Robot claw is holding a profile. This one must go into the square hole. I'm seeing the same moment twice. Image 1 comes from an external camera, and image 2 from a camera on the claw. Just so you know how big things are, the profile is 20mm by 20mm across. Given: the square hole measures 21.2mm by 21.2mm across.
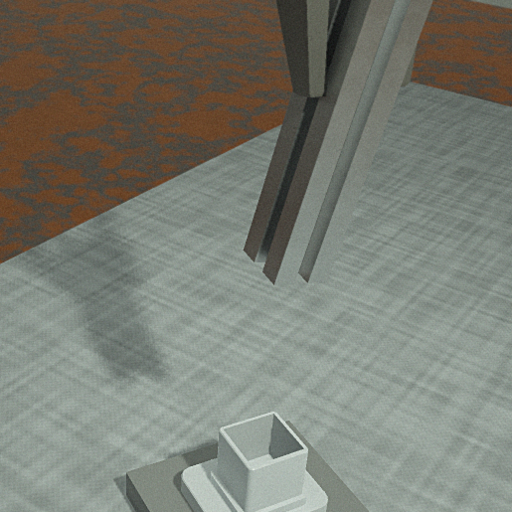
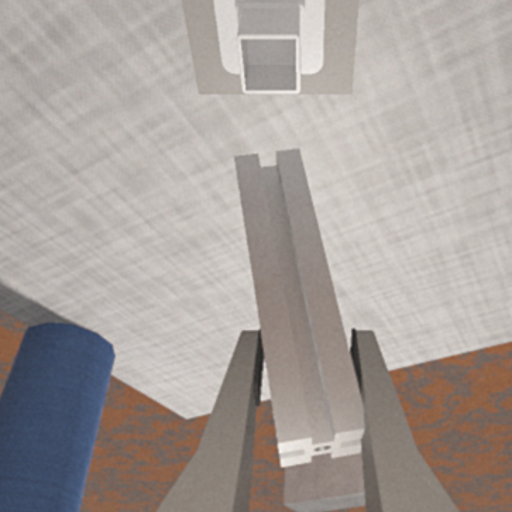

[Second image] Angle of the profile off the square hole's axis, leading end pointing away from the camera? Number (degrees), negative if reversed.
-4.0
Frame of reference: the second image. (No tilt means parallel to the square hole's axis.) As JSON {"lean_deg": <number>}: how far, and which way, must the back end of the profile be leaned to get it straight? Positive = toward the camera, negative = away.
{"lean_deg": 4.0}
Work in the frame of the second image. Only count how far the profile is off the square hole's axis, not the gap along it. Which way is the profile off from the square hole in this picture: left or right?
right
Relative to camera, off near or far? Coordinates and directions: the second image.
Near
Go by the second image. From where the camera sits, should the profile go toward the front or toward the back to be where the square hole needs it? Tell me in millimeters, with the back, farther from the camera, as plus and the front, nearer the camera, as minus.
+2 mm
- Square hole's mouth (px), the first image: (263, 438)
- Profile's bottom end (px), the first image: (284, 266)
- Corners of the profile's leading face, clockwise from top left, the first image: (243, 250), (294, 248), (326, 282), (274, 285)
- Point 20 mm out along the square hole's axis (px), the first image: (267, 394)
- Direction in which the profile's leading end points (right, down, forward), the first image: [-0.27, 0.82, 0.51]
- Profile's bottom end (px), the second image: (268, 176)
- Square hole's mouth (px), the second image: (269, 65)
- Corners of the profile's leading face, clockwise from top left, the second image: (233, 156), (299, 148), (299, 194), (240, 202)
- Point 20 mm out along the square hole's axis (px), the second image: (267, 94)
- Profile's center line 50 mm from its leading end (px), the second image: (294, 309)
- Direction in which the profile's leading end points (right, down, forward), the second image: [-0.18, -0.85, 0.49]
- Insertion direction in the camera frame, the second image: [0.00, -0.82, 0.58]
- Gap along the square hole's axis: 69 mm
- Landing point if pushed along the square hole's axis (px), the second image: (276, 60)
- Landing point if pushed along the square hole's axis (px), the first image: (267, 433)
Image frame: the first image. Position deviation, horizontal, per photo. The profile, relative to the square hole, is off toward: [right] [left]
Right
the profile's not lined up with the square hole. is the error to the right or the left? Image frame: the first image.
to the right
